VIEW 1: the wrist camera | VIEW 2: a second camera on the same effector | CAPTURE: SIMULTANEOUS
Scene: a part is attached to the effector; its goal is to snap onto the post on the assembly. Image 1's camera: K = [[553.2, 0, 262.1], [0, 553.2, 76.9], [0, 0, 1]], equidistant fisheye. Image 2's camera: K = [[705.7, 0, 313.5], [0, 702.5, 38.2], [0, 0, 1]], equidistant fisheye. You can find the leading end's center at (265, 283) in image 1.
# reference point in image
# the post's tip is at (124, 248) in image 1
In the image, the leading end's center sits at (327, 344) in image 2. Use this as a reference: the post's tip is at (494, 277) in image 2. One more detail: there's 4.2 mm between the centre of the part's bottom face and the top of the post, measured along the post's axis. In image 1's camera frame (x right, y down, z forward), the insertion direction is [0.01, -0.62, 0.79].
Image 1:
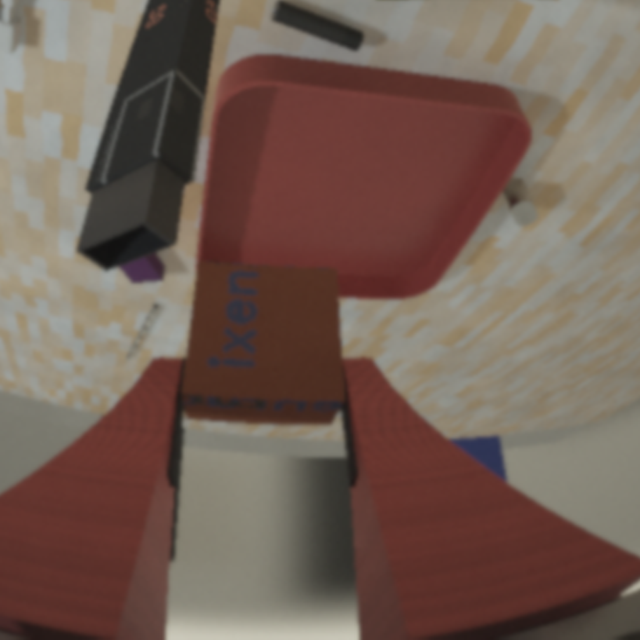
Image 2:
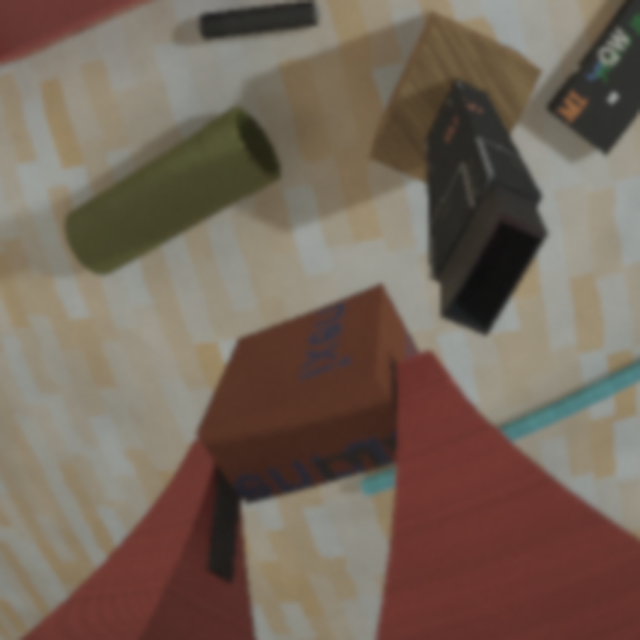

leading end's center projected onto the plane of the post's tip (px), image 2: (331, 330)
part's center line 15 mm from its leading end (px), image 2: (315, 404)
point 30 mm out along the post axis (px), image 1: (94, 407)
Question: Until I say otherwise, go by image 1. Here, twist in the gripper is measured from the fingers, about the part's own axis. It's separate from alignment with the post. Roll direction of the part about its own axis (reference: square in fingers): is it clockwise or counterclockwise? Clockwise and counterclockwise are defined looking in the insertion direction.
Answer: clockwise
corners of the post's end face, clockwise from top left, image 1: (75, 251), (145, 221), (176, 244), (106, 271)
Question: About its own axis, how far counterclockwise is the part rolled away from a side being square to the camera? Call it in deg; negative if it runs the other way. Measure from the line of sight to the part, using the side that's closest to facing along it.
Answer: -3
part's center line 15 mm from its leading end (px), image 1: (263, 361)
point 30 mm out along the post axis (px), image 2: (519, 393)
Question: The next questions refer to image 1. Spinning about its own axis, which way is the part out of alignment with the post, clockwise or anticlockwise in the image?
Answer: It's out clockwise.
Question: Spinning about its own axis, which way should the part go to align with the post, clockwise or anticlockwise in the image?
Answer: It should go anticlockwise.
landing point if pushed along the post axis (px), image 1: (265, 263)
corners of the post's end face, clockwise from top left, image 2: (501, 212), (549, 233), (487, 337), (440, 317)
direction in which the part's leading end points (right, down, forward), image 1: [0.03, -0.60, 0.80]
